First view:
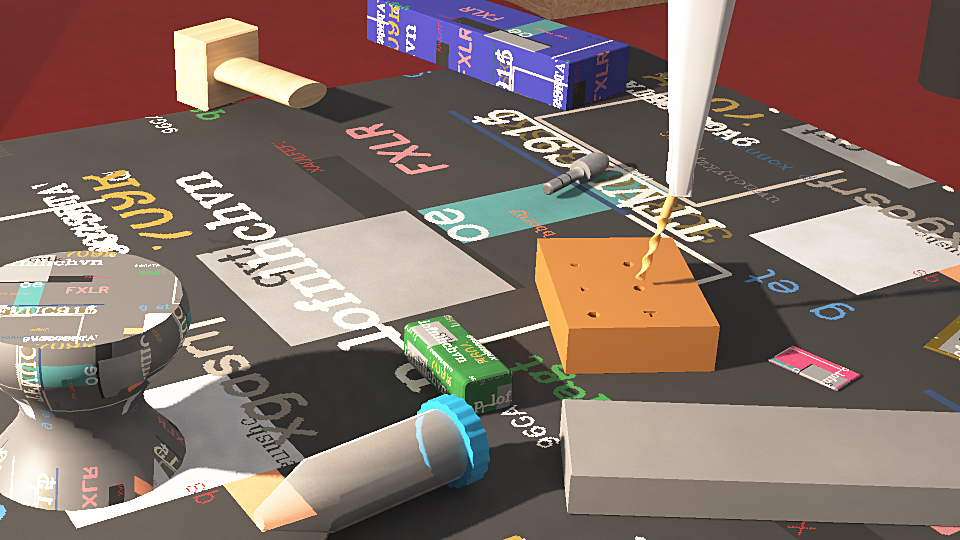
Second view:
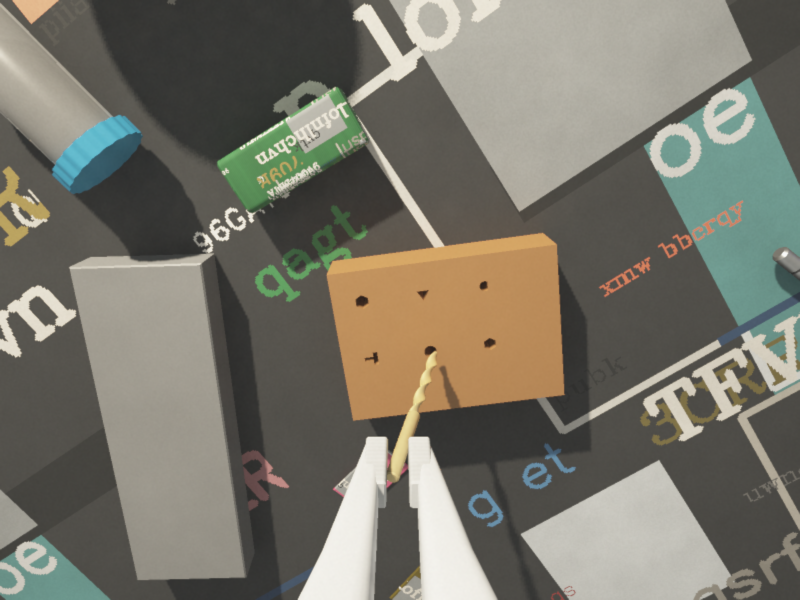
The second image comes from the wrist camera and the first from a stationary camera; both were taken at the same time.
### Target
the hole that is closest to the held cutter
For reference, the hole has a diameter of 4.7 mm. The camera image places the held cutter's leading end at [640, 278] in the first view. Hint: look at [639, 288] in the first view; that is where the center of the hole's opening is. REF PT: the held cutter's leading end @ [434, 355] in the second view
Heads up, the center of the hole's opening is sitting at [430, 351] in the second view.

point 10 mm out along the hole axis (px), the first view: [641, 266]
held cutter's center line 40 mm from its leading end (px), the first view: [669, 203]
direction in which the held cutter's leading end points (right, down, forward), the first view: [-0.22, 0.74, 0.64]
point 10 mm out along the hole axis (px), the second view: [432, 362]
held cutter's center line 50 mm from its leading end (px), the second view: [401, 449]
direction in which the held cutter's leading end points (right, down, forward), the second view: [0.25, -0.48, 0.84]
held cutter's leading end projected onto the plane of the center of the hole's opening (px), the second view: [434, 351]
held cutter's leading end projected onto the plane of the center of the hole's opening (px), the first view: [639, 286]
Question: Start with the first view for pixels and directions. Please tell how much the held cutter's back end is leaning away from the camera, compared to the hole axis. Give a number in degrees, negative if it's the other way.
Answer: -13.4
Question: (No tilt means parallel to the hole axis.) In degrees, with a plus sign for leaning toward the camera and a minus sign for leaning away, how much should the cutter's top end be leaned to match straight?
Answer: -13.4°
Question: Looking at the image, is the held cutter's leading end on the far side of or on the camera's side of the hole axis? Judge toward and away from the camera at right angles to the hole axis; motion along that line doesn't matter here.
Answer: far side
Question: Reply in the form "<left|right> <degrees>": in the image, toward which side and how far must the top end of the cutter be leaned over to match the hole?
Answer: left 12.5
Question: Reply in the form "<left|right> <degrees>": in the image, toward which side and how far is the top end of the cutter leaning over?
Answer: right 12.5
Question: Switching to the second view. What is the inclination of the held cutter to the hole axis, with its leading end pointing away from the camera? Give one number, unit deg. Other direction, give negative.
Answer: -8.9
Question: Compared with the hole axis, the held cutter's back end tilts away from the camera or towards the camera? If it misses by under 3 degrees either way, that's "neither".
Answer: away
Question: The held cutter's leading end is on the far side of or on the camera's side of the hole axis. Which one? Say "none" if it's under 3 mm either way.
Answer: none
